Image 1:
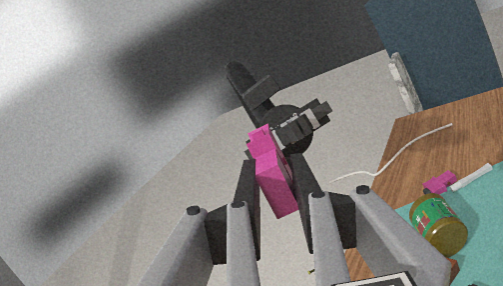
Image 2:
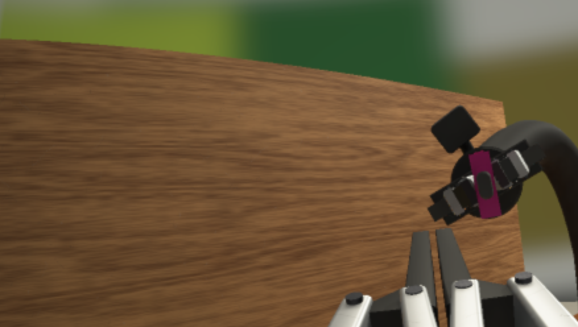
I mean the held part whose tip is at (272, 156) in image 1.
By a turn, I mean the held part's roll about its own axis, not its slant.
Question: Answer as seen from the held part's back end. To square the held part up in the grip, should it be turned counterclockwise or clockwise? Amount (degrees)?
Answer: 19° clockwise
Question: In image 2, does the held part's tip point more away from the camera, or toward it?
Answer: Toward
